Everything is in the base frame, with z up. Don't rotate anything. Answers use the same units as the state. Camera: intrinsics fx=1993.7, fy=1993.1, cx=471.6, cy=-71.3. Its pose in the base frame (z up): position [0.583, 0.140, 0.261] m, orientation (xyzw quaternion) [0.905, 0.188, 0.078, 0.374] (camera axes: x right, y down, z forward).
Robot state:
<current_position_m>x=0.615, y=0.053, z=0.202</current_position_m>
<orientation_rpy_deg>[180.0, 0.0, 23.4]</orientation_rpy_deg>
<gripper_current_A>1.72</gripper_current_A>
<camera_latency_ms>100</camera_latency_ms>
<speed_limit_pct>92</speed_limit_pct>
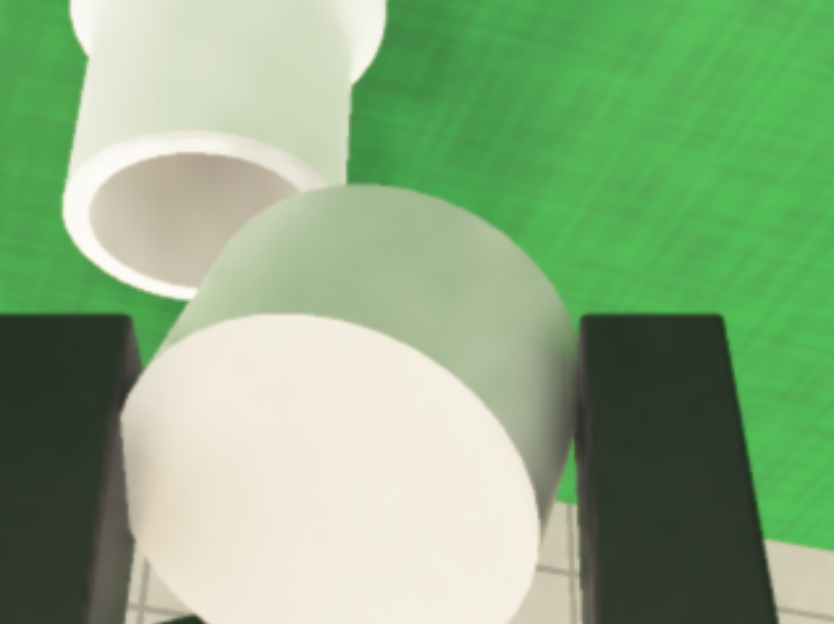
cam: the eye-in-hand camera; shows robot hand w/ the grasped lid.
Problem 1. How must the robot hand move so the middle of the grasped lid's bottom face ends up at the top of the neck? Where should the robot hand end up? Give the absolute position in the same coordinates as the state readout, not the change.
x=0.605, y=0.045, z=0.190

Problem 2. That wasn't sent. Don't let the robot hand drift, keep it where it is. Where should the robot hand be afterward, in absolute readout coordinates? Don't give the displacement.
x=0.615, y=0.053, z=0.202
